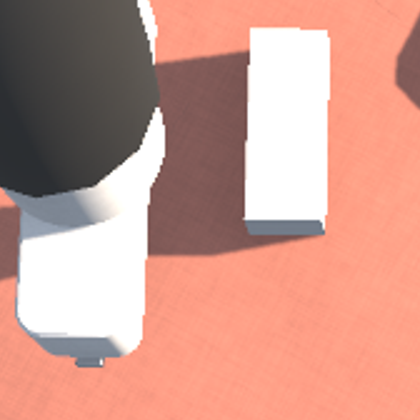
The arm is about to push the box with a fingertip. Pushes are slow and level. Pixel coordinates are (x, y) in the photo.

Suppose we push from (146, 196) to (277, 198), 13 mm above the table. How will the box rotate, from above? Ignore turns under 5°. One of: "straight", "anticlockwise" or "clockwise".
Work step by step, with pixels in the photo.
In the photo, it goes mostly right.
The center of mass is at (288, 132).
The push's line passes below the center of mass.
Pushing right, below the center of mass, turns it counterclockwise.
Answer: anticlockwise
